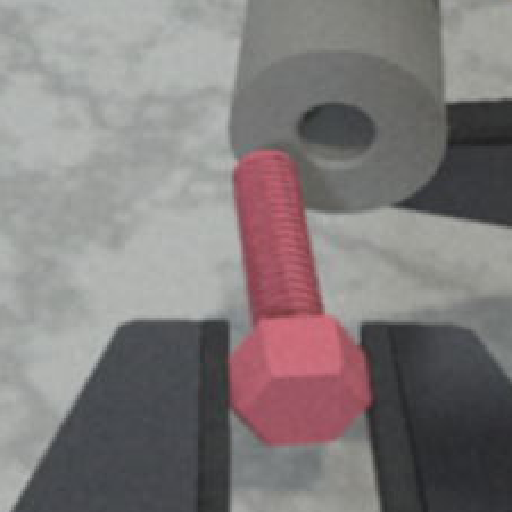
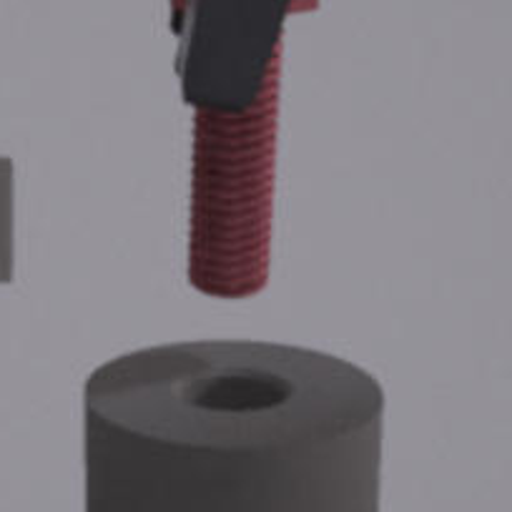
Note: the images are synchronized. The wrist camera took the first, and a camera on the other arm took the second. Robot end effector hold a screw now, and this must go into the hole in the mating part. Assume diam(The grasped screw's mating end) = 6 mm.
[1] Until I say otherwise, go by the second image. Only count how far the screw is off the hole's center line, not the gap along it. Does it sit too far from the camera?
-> Yes.
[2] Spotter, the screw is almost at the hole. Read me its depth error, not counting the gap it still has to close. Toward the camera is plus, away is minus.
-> -6 mm
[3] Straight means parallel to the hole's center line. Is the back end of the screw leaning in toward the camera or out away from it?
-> toward
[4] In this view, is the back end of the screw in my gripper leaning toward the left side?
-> No
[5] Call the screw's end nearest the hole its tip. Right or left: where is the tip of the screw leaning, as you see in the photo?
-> left
